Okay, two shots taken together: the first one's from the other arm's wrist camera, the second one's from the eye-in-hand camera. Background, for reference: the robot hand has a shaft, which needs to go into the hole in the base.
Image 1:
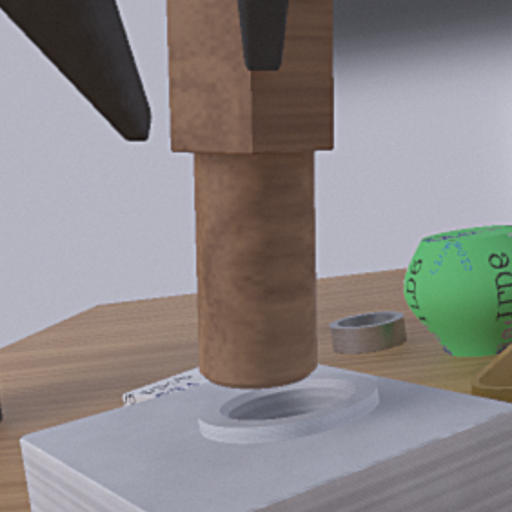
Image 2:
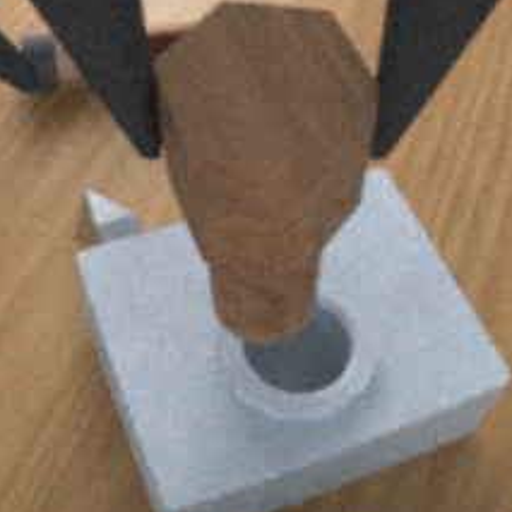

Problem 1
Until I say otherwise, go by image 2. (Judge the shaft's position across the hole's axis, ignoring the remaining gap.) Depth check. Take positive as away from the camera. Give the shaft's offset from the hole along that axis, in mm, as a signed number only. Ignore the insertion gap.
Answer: +6

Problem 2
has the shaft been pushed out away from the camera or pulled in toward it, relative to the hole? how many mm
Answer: pushed out away from the camera, 6 mm

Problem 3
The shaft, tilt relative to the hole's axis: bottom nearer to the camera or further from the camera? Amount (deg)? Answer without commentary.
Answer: 7.4° further

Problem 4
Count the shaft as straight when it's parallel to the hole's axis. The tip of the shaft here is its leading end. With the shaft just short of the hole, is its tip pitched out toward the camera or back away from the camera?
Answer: Back away from the camera

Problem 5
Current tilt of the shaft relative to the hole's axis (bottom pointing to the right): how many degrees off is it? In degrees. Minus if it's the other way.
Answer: 3.4

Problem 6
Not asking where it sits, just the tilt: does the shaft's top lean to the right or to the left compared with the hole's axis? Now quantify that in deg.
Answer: 3.4° left
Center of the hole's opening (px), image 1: (288, 398)
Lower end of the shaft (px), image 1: (258, 373)
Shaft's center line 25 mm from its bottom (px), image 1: (256, 278)
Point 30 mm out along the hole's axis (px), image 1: (272, 290)
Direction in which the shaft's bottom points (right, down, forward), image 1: [0.01, 0.99, 0.11]
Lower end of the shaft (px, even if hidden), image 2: (264, 299)
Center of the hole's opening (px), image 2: (298, 341)
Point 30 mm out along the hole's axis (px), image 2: (311, 289)
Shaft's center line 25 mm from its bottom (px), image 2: (264, 260)
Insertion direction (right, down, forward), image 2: [-0.08, 0.62, 0.78]
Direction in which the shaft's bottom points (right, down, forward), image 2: [0.00, 0.53, 0.85]
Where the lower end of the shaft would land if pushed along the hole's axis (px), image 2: (261, 318)
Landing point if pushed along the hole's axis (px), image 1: (265, 414)

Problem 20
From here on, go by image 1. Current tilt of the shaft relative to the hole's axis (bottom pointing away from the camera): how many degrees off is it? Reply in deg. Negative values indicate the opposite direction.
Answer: 4.1

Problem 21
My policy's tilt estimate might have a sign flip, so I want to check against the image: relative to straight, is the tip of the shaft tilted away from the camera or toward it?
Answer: The tip is tilted away from the camera.
